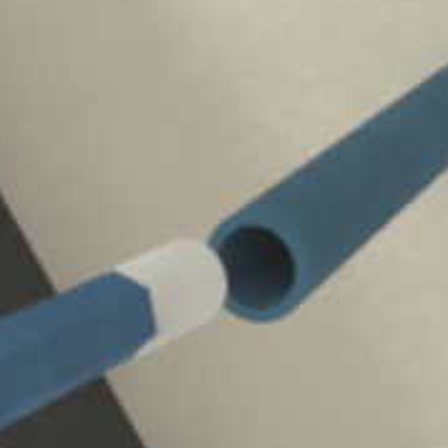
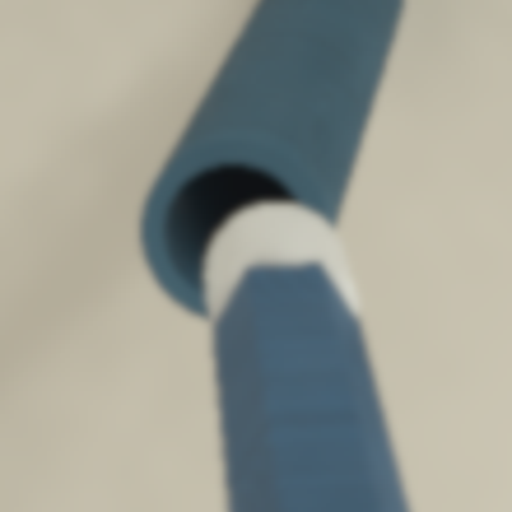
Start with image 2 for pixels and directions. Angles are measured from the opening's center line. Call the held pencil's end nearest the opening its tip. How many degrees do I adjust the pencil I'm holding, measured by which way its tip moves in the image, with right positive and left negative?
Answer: 8°
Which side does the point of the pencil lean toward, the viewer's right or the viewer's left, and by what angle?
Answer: The viewer's left, 8°
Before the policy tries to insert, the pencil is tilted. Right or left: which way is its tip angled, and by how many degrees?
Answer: Left, 8 degrees
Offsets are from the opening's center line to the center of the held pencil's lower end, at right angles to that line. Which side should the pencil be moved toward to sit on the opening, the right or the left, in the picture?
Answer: left
